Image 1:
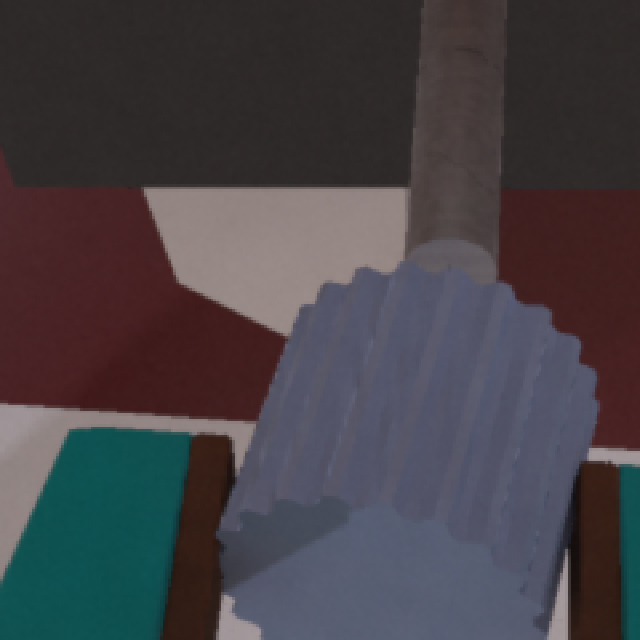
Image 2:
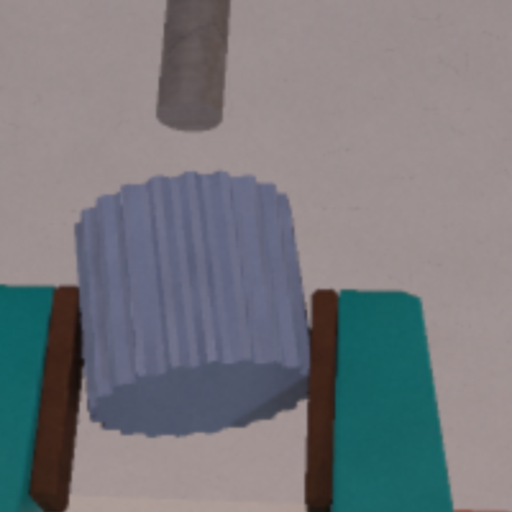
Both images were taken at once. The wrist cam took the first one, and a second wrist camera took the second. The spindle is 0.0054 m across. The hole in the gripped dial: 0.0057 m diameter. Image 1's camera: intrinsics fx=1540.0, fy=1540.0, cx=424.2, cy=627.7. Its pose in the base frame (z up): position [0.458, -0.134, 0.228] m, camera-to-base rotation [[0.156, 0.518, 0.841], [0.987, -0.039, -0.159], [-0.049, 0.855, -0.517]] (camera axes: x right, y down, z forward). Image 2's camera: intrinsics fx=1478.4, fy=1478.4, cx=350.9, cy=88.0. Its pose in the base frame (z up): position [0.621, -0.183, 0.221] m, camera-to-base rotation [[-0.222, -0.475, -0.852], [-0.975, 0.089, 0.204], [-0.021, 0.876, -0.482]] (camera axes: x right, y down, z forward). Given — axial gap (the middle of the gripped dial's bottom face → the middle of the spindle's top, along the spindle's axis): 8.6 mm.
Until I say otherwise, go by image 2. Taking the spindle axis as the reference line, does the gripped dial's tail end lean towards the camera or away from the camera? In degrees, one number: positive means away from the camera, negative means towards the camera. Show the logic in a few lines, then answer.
If it were straight, the gripped dial would be seen about 67° from end-on
It's seen about 65° from end-on
Its tail end leans 67 - 65 = 2° towards the camera, so its leading end points away from the camera
Final answer: -2
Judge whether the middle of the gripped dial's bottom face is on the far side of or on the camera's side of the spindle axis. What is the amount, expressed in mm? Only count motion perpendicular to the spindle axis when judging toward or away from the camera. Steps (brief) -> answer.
Image 2: leading end at [183, 220], spindle at [189, 116]
Image 1: leading end at [442, 379], spindle at [450, 273]
Let g be the gap along the axis, d the offset away from image 2's camera, and s the offset to the right in image 2
s ≈ 0.2 mm
In image 2 it looks 8.1 mm out along the axis: 0.89 g + 0.46 d = 8.1
In image 1 it looks 5.5 mm out along the axis: 0.72 g - 0.69 d - 0.12 s = 5.5
Solving: g = 8.6 mm, d = 1.0 mm
Final answer: Far side, 1.0 mm
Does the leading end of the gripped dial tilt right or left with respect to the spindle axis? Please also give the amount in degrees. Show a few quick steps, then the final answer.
Leading end at [183, 220]
10 mm back along its center line: [197, 340]
If it were straight, that would be at [173, 342]
The difference has a component of 23.5 px right
At about 13.41 px/mm, that's 23.5 / 13.41 = 1.8 mm
Its tail end leans asin(1.8 / 10) = 10° that way, so its leading end points left
Final answer: Left, 10 deg
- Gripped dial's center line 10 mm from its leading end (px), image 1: [398, 528]
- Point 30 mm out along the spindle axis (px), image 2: [157, 492]
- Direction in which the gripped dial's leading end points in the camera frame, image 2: [-0.16, -0.86, 0.48]
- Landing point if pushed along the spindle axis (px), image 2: [191, 122]
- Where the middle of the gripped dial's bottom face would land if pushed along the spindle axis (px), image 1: [449, 261]
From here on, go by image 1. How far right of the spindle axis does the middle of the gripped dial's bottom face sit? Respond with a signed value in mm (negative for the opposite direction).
-0.1
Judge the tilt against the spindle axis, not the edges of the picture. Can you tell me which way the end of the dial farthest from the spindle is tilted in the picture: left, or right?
Left
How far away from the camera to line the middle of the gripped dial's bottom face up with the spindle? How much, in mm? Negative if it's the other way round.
0.9
